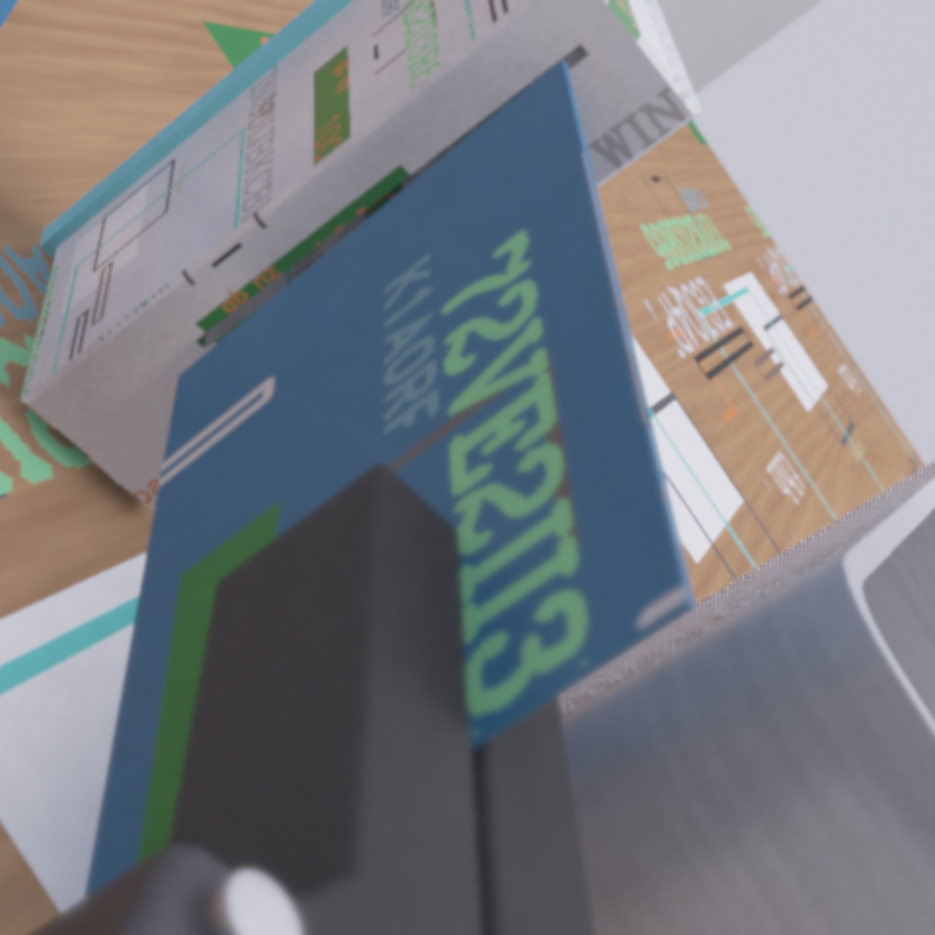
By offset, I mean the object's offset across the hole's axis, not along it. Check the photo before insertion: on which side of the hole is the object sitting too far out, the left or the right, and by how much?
The left, 2.3 mm
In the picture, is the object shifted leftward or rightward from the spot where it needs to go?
It's shifted leftward.
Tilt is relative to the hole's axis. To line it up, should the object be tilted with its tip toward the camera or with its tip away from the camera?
Tilt it 2° with its tip toward the camera.
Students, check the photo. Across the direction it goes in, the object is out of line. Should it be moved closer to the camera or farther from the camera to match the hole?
Farther
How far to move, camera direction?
2.0 mm away from the camera.
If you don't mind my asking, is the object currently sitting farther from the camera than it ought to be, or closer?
closer
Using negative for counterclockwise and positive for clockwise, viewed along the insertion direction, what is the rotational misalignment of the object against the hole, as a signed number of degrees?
-2°
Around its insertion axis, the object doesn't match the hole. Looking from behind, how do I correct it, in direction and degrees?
Clockwise by 2°
